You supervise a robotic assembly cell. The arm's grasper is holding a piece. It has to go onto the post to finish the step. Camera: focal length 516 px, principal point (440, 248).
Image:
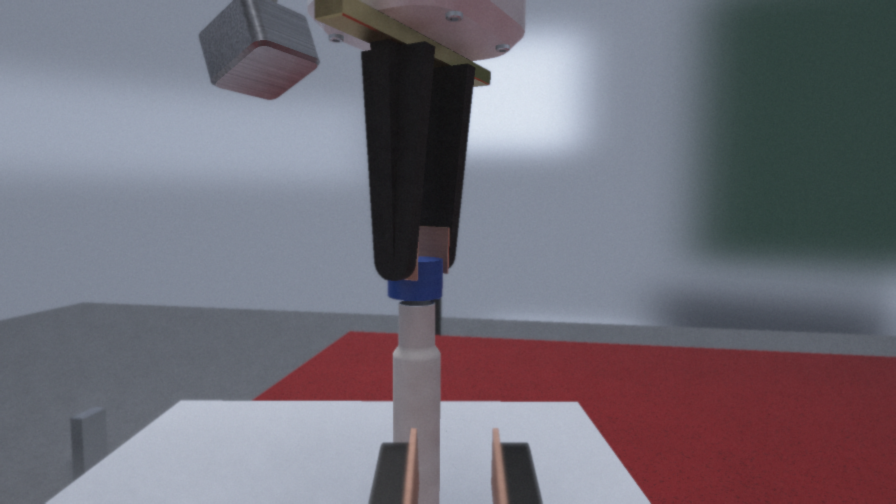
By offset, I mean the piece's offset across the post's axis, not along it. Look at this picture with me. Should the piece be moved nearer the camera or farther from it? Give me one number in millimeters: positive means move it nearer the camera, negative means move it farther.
+4 mm
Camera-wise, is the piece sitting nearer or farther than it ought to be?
farther
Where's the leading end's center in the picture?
(415, 296)
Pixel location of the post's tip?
(416, 302)
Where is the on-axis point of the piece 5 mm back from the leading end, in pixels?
(415, 282)
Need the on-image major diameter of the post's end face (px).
36
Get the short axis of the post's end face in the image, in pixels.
7
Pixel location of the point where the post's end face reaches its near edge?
(416, 306)
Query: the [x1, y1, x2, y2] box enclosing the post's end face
[398, 299, 435, 306]
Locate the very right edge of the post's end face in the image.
(435, 302)
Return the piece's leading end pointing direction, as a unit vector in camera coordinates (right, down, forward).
[-0.01, 1.00, 0.08]
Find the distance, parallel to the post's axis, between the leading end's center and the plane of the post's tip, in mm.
2 mm
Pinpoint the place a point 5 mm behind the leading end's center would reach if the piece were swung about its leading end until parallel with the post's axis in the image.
(415, 282)
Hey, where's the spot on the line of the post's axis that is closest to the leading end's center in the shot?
(416, 298)
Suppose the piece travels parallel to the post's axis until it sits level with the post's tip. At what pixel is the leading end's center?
(415, 300)
